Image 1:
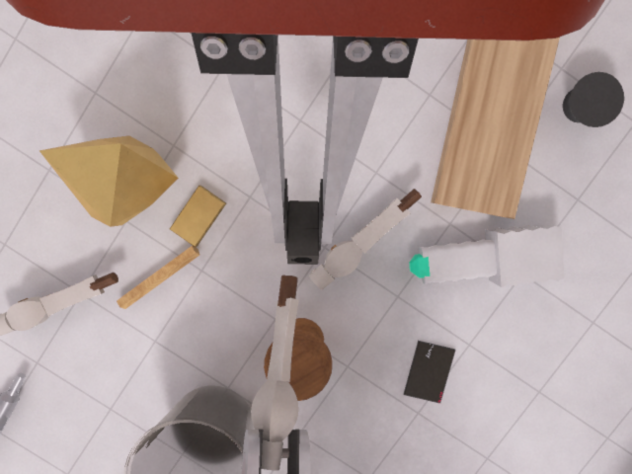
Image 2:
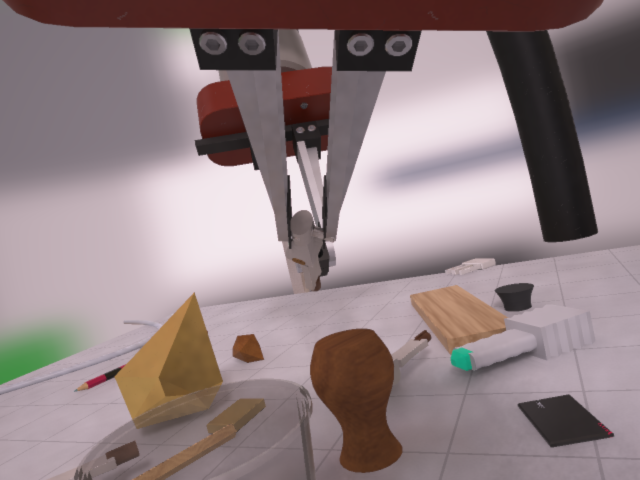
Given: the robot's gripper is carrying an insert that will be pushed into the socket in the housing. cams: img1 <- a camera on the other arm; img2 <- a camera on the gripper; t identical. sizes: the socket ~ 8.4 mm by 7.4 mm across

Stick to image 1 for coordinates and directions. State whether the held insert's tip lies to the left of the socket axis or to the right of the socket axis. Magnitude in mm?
left, 5.0 mm
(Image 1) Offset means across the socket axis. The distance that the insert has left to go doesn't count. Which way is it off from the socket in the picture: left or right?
Left
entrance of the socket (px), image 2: [316, 252]
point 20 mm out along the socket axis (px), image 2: [317, 235]
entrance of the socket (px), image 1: [302, 260]
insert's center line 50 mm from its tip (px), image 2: [307, 248]
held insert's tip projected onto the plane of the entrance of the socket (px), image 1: [290, 274]
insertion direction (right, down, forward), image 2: [-0.03, 0.45, 0.89]
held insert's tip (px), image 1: [290, 277]
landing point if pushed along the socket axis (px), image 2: [315, 286]
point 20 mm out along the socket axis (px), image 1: [302, 309]
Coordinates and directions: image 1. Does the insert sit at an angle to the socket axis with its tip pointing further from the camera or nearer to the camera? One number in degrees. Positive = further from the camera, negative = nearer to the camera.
-1.2
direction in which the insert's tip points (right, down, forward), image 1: [0.10, -0.93, 0.36]
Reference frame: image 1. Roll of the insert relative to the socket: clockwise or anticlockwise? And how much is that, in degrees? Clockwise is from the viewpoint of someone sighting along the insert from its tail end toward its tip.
clockwise, 34.3 deg
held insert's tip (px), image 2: [315, 286]
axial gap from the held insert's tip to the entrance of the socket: 1.2 mm
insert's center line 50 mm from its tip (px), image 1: [275, 398]
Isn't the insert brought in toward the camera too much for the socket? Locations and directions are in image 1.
No
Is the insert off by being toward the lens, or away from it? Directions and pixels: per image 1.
Away from the lens, 19.6 mm.
